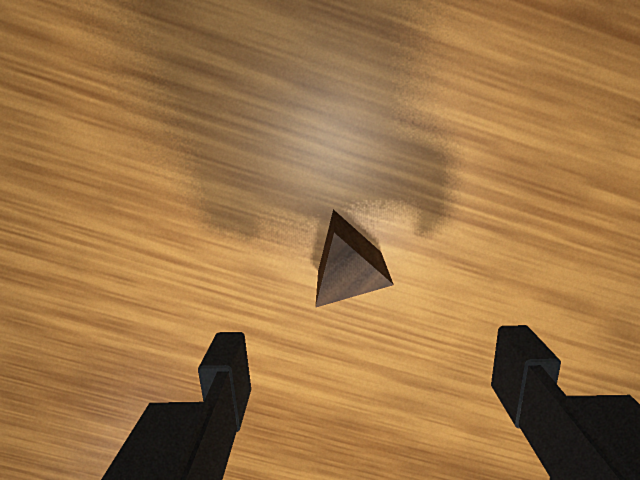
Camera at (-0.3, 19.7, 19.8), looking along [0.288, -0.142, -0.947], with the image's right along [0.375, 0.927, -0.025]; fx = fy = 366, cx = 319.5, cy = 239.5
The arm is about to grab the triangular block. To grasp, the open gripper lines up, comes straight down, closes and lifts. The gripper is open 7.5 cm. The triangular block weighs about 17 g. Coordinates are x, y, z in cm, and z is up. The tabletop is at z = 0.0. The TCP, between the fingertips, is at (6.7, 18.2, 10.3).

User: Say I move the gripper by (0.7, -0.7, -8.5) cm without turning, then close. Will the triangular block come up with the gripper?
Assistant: Yes

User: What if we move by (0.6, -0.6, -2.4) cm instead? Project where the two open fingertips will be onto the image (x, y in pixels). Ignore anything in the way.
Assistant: (255, 338) and (454, 334)

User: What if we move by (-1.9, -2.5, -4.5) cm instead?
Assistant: (197, 277) and (375, 271)

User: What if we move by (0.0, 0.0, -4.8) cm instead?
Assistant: (271, 291) and (445, 286)

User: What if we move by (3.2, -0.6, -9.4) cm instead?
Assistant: (297, 305) and (427, 302)
